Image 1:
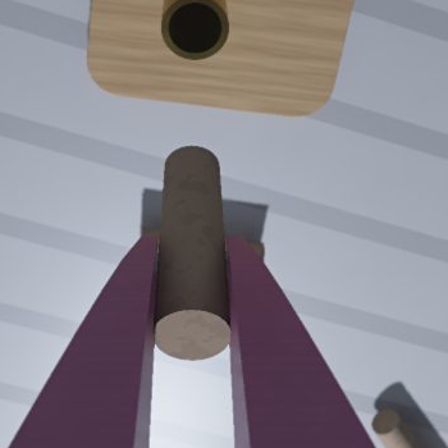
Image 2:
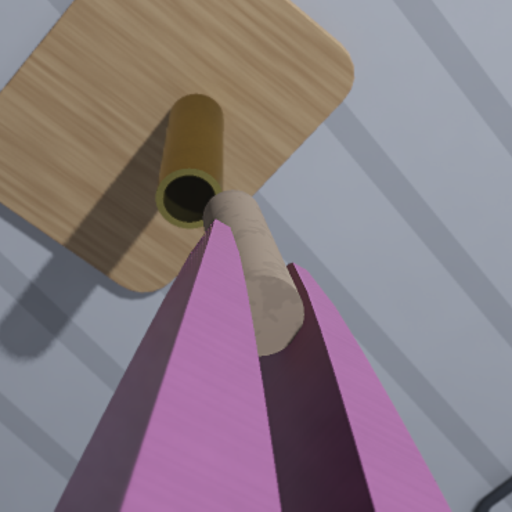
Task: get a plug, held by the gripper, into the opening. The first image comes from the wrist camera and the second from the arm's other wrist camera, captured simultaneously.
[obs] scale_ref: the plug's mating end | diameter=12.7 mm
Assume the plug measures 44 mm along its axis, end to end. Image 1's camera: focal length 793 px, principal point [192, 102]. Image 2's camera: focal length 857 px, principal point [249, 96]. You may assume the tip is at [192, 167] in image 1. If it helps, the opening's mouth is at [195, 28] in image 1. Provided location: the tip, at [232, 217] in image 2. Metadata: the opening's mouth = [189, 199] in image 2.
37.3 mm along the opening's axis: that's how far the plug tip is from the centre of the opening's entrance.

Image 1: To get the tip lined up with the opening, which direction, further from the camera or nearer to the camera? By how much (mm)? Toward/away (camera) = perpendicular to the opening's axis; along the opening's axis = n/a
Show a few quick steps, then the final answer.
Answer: Image 1: tip at [192, 167], opening at [195, 28]
Image 2: tip at [232, 217], opening at [189, 199]
Let g be the gap along the axis, d the offset away from image 1's camera, and s the offset to the right in image 1
s ≈ -0.8 mm
In image 1 it looks 29.9 mm out along the axis: 0.34 g + 0.94 d + 0.01 s = 29.9
In image 2 it looks 3.1 mm out along the axis: 0.46 g - 0.79 d - 0.4 s = 3.1
Solving: g = 37.4 mm, d = 18.3 mm
Final answer: 18.3 mm nearer

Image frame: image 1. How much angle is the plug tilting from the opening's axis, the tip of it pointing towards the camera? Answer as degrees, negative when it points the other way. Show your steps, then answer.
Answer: Tip at [192, 167]
30 mm back along its center line: [192, 272]
If it were straight, that would be at [192, 250]
The difference has a component of 23.6 px further from the camera
At about 4.46 px/mm, that's 23.6 / 4.46 = 5.3 mm
Its rear end leans asin(5.3 / 30) = 10° that way, so its tip points nearer to the camera
Final answer: 10

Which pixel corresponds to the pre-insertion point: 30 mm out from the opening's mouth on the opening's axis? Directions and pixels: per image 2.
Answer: [184, 262]

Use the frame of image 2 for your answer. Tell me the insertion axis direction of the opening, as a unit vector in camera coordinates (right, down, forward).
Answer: [-0.03, -0.35, 0.94]

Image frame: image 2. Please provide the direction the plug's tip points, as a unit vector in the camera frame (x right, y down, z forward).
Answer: [-0.12, -0.21, 0.97]

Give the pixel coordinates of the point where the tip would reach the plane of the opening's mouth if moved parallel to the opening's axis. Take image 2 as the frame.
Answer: [231, 144]

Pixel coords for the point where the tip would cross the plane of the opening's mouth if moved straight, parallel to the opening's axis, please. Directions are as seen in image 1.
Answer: [192, 94]

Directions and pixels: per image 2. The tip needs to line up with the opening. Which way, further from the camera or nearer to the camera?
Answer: Further

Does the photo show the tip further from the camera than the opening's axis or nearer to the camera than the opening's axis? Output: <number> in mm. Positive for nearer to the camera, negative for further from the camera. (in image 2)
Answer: 15.4
